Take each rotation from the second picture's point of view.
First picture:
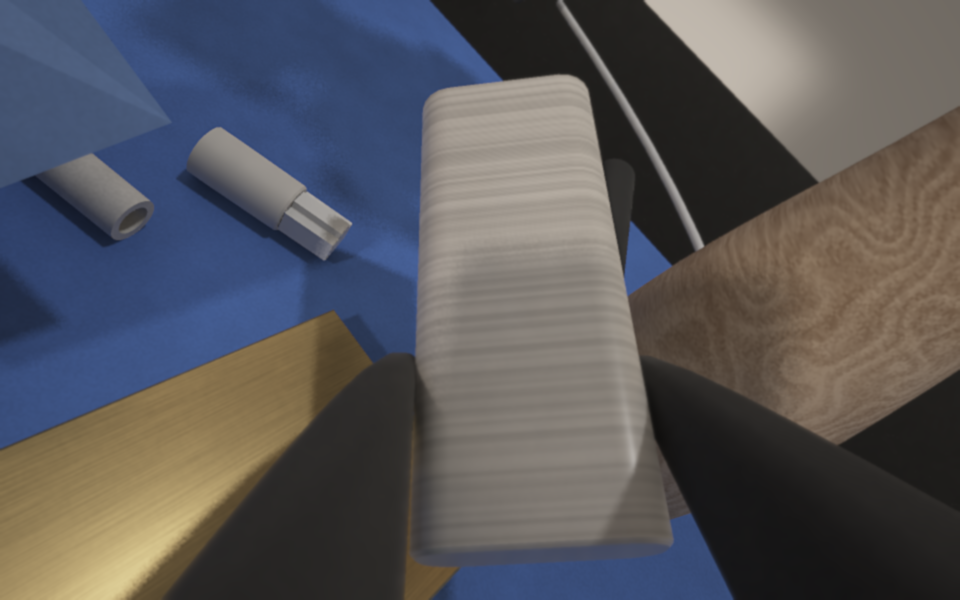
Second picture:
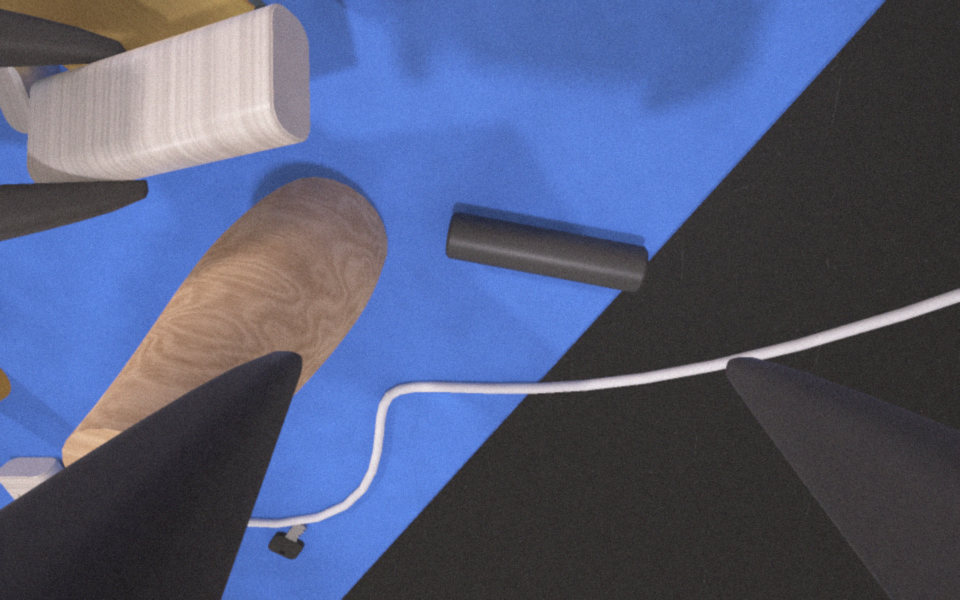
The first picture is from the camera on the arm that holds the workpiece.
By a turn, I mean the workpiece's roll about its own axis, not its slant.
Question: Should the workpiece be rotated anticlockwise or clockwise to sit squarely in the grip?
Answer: anticlockwise
